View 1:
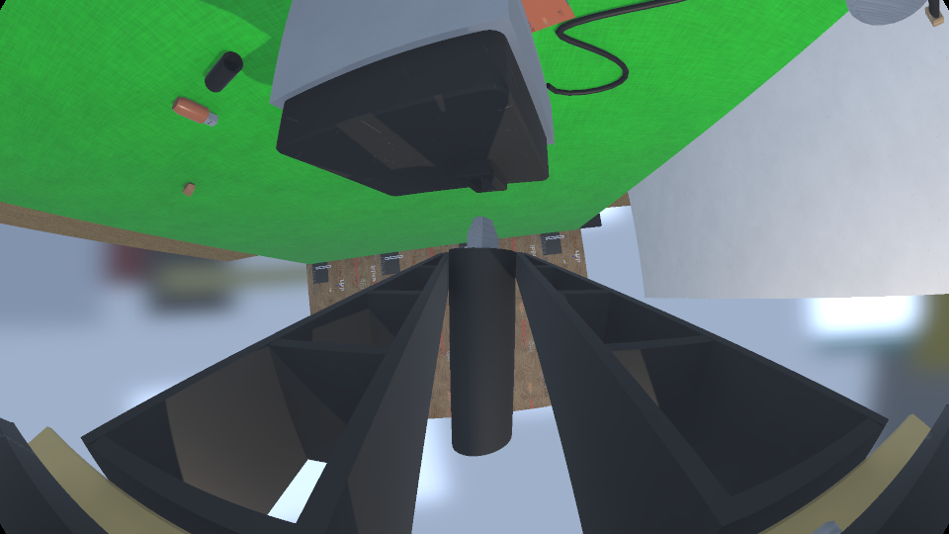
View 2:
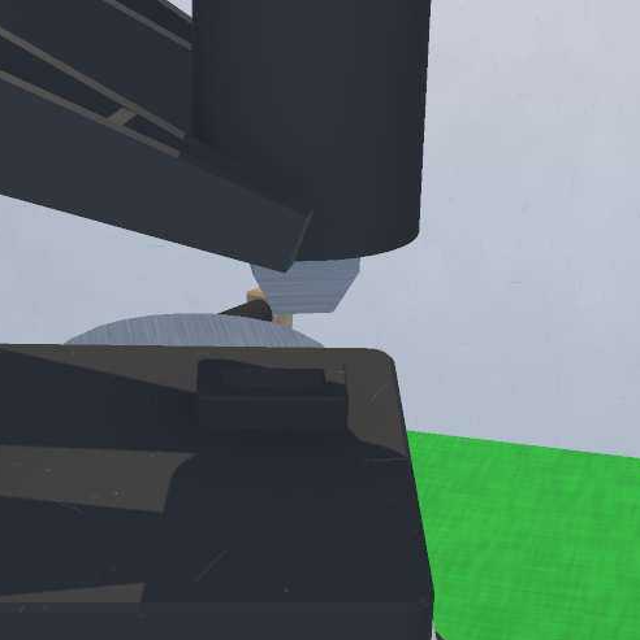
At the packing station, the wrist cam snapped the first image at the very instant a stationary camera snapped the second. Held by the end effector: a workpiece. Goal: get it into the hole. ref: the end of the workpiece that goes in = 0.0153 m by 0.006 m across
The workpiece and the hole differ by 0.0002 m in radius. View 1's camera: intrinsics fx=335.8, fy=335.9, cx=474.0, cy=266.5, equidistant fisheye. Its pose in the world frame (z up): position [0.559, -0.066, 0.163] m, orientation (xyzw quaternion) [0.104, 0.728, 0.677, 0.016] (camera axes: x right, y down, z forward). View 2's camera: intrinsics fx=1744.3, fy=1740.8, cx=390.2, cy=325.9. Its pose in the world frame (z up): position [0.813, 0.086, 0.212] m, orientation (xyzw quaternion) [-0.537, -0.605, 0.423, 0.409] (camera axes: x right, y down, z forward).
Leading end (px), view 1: (483, 218)
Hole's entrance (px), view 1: (482, 184)
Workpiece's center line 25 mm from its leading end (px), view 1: (483, 286)
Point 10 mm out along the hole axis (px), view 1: (483, 211)
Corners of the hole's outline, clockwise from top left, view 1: (466, 179), (484, 177), (497, 189), (481, 190)
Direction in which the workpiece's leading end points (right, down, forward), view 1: [0.00, -1.00, 0.04]
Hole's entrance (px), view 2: (272, 377)
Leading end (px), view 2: (302, 308)
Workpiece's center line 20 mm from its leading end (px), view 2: (306, 179)
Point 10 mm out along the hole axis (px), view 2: (273, 316)
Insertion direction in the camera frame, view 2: [-0.05, 0.91, 0.42]
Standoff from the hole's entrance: 11.9 mm
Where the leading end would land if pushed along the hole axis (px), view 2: (300, 382)
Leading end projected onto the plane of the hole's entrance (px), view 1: (483, 187)

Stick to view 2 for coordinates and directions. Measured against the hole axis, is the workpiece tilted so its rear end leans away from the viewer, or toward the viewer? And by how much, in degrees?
0 degrees

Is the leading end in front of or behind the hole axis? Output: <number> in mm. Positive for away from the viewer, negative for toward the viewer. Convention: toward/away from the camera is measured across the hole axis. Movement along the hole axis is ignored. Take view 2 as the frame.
-1.2

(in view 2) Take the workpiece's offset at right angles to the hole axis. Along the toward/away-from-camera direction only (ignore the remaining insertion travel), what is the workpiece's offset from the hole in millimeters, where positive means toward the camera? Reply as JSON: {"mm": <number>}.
{"mm": 1.2}

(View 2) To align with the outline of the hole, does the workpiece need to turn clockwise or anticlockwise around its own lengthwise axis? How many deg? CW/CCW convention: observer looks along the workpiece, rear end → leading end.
Clockwise, 7 degrees

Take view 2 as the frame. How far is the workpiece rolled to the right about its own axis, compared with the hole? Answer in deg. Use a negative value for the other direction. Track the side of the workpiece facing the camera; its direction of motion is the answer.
+7

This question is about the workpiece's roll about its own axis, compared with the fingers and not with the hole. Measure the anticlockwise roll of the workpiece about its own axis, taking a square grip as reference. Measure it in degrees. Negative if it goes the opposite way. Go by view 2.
+27

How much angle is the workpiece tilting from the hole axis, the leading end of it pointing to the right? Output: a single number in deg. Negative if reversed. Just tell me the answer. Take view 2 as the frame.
0

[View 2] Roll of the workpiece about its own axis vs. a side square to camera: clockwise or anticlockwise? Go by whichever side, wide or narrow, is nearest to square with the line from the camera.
Anticlockwise

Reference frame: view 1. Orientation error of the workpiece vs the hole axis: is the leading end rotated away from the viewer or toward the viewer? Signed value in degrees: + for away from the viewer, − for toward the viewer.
0
